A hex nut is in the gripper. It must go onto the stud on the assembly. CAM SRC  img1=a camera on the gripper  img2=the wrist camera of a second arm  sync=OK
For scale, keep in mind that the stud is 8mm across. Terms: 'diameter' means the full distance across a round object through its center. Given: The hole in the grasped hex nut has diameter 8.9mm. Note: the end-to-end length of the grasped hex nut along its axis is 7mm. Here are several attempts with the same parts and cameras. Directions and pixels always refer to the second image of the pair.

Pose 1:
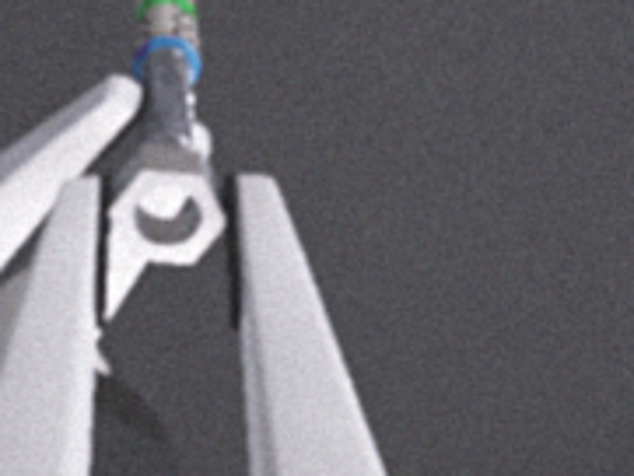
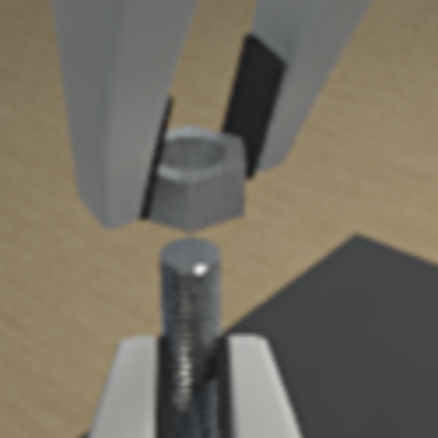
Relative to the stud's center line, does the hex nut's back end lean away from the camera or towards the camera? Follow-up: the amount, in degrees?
0 deg

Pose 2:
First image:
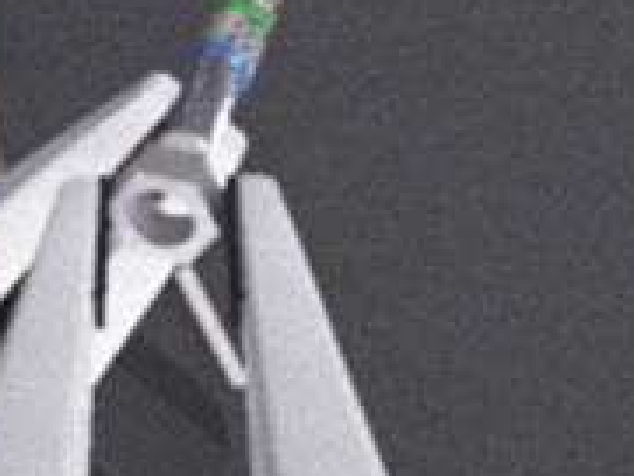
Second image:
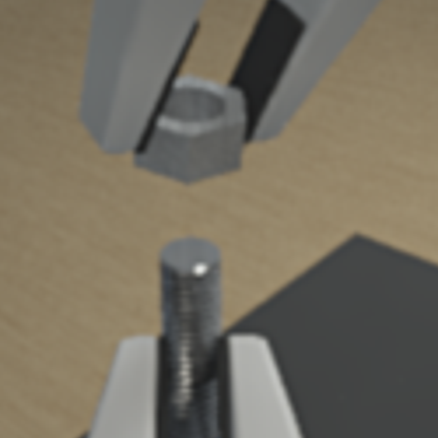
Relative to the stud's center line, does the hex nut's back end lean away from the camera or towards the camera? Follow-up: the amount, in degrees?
towards, 4 deg

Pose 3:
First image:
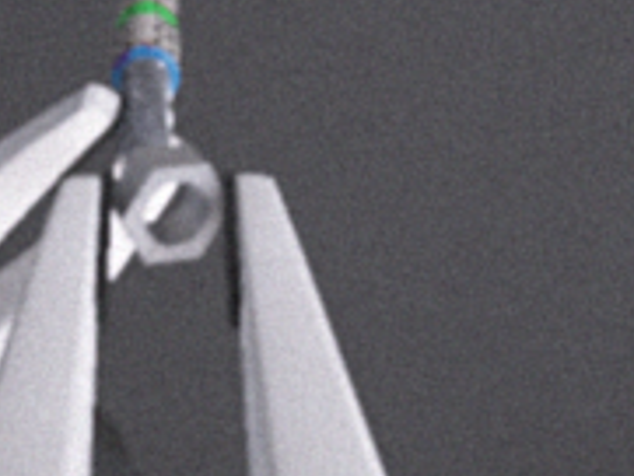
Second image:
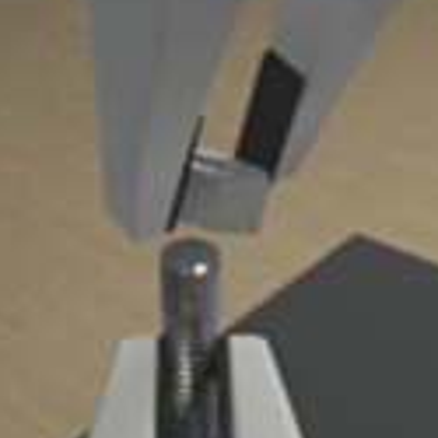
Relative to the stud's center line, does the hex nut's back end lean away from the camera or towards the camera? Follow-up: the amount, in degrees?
away, 17 deg

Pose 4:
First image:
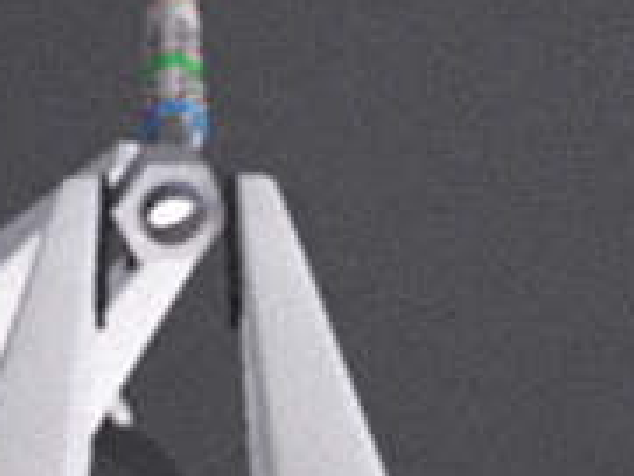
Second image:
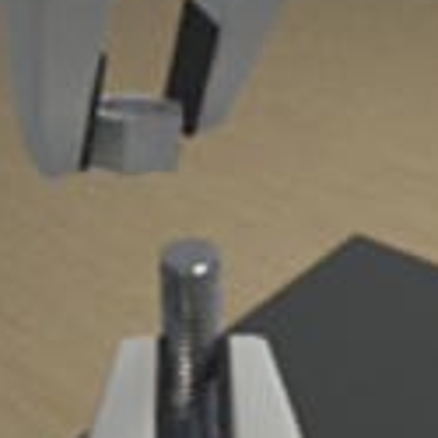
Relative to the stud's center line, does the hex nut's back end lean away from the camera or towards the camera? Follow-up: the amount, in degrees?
away, 11 deg

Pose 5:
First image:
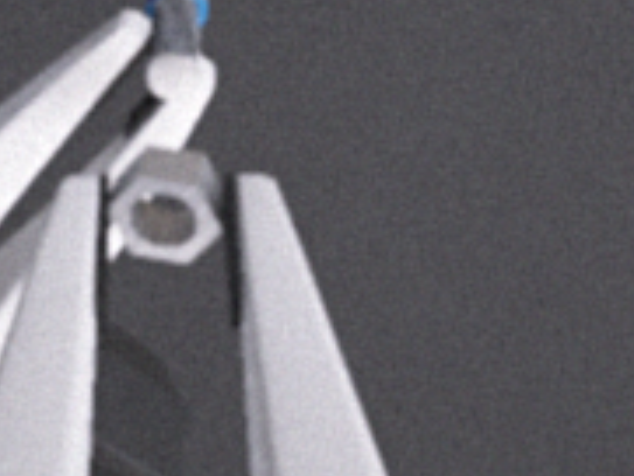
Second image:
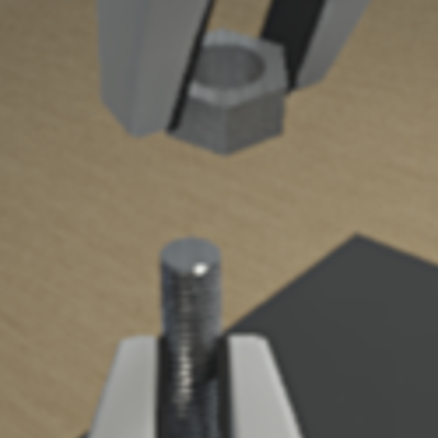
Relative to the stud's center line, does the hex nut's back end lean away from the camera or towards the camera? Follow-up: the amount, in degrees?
towards, 12 deg

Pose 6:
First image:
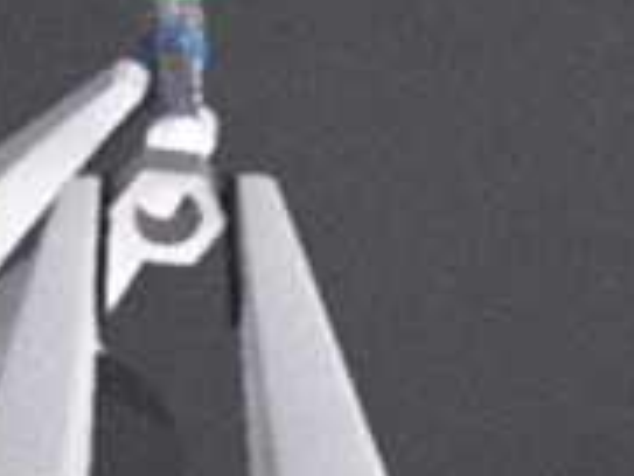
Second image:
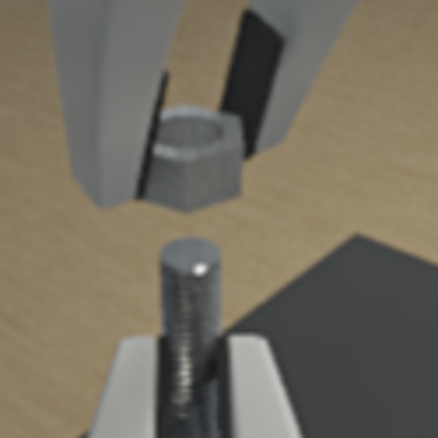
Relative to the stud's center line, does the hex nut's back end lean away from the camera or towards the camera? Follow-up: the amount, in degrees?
0 deg
